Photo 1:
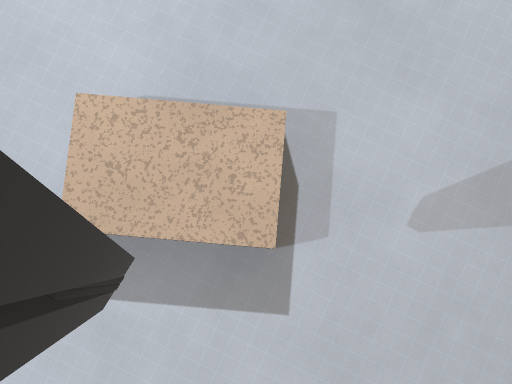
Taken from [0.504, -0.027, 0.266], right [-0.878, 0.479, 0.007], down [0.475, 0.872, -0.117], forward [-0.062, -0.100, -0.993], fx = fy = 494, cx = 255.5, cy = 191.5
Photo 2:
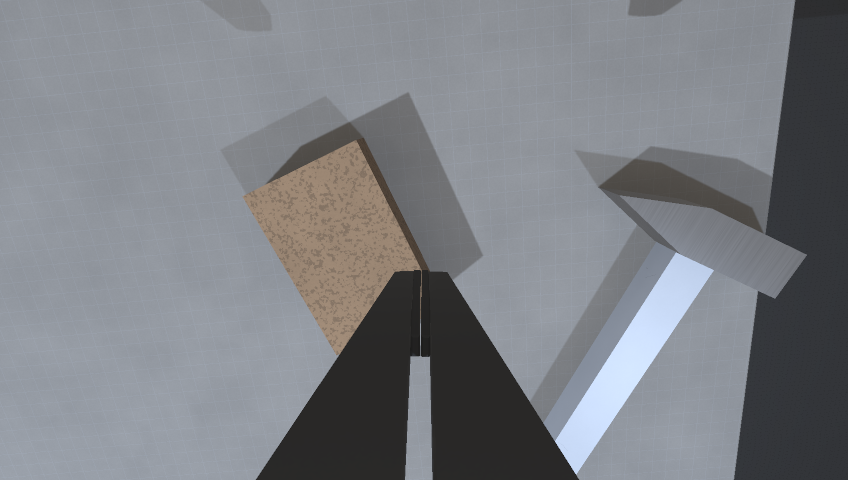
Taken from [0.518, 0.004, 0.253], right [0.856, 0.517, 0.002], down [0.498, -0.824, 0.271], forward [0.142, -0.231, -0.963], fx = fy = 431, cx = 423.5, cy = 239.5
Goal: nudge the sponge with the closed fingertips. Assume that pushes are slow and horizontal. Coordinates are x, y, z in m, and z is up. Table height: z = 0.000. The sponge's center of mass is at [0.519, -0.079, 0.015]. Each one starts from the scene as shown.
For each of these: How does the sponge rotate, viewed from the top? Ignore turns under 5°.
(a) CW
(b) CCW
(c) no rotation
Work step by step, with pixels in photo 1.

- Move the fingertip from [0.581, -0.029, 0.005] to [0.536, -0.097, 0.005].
Center of mass: [178, 173]
Path: [119, 318] to [137, 163]
Looking along the push, its line passes 0.024 m left of the center of mass.
Pushing on the left turns it clockwise.
Answer: a

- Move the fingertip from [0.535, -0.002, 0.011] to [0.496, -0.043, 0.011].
Center of mass: [178, 173]
Path: [221, 324] to [250, 215]
Looking along the push, its line passes 0.041 m right of the center of mass.
Pushing on the right turns it counterclockwise.
Answer: b

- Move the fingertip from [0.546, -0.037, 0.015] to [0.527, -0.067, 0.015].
Center of mass: [178, 173]
Path: [167, 273] to [175, 203]
The line of the push goes through the center of mass.
That leaves almost no lever to turn it.
Answer: c

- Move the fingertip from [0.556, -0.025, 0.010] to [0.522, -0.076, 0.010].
Center of mass: [178, 173]
Path: [163, 304] to [176, 184]
Looking along the push, its line passes 0.001 m left of the center of mass.
That leaves almost no lever to turn it.
Answer: c

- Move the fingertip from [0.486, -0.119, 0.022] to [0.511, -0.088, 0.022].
Center of mass: [178, 173]
Path: [197, 74] to [180, 149]
The line of the push goes through the center of mass.
That leaves almost no lever to turn it.
Answer: c
